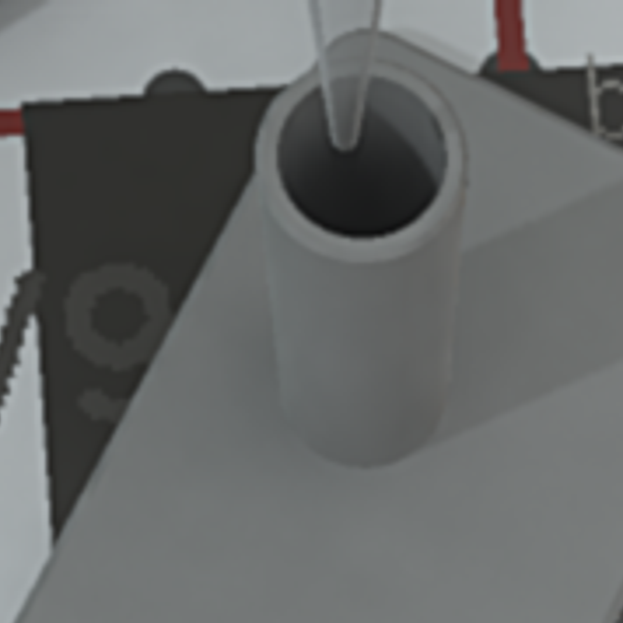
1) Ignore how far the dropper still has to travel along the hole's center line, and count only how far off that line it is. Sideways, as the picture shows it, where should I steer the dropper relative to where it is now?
Further right
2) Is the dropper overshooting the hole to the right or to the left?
left
